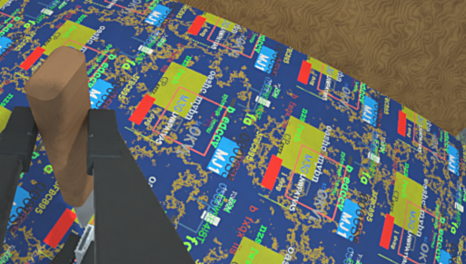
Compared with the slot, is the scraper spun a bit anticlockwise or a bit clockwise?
clockwise
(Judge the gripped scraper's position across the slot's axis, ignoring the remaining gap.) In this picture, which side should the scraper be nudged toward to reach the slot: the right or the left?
It should be nudged toward the left.
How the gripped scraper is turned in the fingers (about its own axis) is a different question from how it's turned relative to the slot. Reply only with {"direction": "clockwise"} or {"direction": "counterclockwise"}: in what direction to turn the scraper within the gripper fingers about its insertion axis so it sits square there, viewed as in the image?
{"direction": "counterclockwise"}
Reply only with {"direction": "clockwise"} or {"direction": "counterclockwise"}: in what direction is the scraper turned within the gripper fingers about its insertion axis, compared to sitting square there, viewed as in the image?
{"direction": "clockwise"}
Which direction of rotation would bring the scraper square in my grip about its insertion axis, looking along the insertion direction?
Counterclockwise
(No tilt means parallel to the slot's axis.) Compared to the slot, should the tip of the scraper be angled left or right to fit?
Left.
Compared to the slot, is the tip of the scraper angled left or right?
Right.
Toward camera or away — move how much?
7 mm toward the camera.
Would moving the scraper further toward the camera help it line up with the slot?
Yes
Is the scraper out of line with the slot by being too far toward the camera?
No
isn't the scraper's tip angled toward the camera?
no
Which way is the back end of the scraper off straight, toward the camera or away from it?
Toward the camera, by 8°.
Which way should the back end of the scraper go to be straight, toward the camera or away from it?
Away from the camera, by 8°.
